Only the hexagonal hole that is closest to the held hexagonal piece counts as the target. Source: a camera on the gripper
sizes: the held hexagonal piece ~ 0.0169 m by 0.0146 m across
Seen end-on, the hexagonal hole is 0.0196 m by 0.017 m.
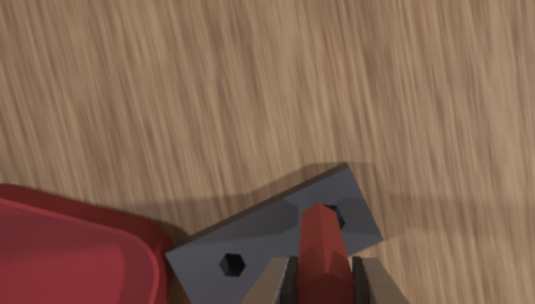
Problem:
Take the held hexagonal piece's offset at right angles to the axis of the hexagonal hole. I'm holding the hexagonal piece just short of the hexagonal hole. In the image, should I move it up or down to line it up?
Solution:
down
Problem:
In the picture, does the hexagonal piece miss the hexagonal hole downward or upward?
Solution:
It misses upward in the picture.
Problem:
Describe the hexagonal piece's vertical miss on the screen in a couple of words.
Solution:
Too far up
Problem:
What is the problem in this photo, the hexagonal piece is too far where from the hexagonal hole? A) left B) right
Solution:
A
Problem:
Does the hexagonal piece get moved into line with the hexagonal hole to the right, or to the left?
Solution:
right
